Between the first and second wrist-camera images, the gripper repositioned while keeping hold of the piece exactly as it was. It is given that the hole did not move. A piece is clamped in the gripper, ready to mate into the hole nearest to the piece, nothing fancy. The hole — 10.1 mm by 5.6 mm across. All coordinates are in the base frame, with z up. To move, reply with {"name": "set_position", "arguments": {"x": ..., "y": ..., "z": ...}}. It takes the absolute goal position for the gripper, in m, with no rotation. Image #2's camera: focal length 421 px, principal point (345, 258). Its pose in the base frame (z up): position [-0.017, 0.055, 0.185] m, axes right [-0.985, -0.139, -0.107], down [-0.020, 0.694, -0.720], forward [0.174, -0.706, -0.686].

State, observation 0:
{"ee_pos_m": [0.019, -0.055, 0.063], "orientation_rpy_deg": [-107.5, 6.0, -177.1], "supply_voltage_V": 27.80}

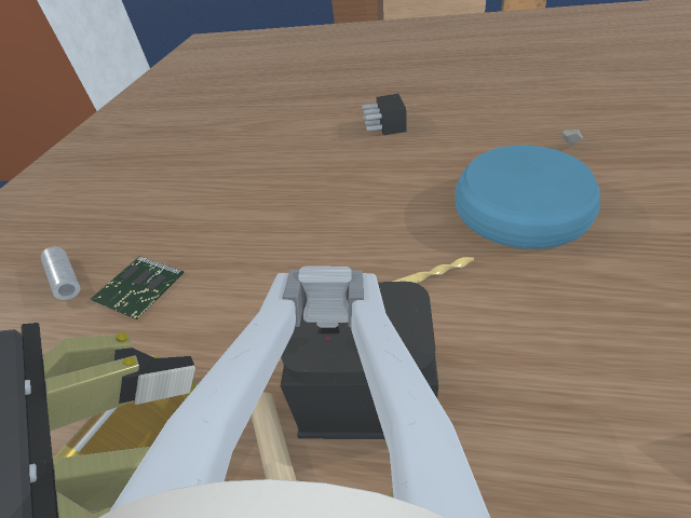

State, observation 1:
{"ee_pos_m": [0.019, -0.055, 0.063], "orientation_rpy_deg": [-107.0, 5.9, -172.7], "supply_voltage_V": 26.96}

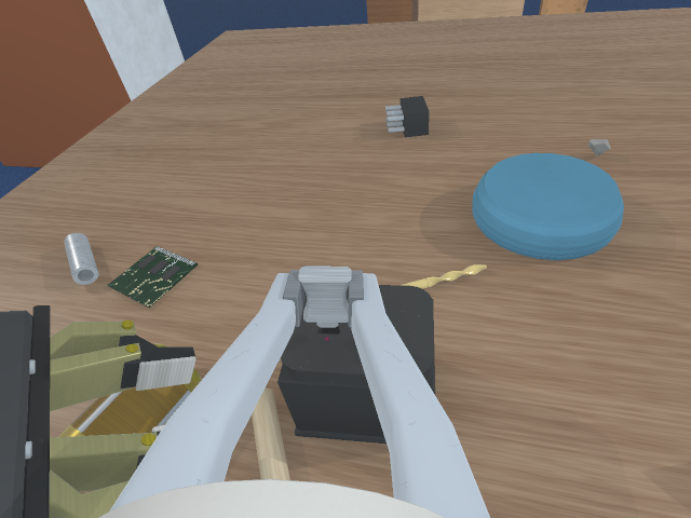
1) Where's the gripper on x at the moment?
0.019 m
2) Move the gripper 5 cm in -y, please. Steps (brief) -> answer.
Now at [0.019, -0.055, 0.063]
Move by [0.000, -0.050, 0.000]
x: 0.019 + 0.000 = 0.019
y: -0.055 - 0.050 = -0.105
z: 0.063 + 0.000 = 0.063
So: {"name": "set_position", "arguments": {"x": 0.019, "y": -0.105, "z": 0.063}}
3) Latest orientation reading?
[-107.0, 5.9, -172.7]
